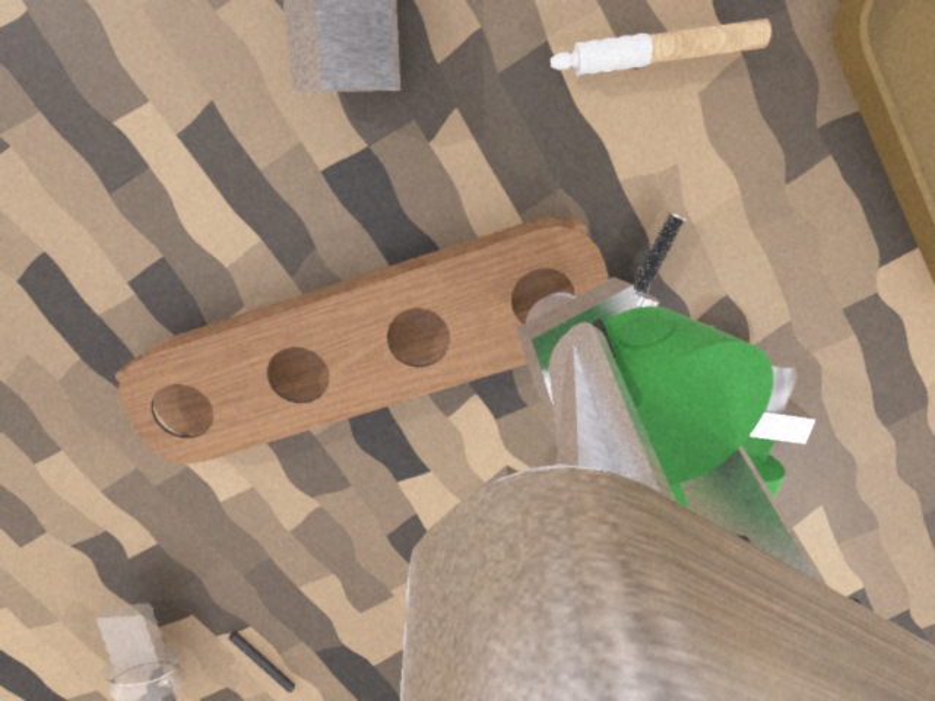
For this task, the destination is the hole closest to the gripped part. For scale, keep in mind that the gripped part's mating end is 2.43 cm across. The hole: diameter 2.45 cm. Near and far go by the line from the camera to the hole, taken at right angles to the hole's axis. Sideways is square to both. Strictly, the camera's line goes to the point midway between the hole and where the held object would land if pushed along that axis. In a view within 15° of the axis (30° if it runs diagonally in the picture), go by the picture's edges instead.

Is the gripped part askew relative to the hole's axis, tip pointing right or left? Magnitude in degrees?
Left, 18°
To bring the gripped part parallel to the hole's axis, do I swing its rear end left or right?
Left
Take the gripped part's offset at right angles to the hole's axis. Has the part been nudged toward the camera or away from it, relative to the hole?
Away from it
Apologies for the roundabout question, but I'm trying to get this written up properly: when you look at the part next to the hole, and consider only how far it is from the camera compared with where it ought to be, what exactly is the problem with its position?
It's too far from the camera
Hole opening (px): (543, 299)
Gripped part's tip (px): (549, 321)
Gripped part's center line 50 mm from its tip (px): (633, 373)
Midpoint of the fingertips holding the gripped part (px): (631, 375)
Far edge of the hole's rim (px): (556, 326)
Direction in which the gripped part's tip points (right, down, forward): [-0.37, -0.34, 0.87]
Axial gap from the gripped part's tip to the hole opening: 1.4 cm
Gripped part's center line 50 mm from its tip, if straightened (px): (577, 380)
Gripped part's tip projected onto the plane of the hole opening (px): (543, 309)
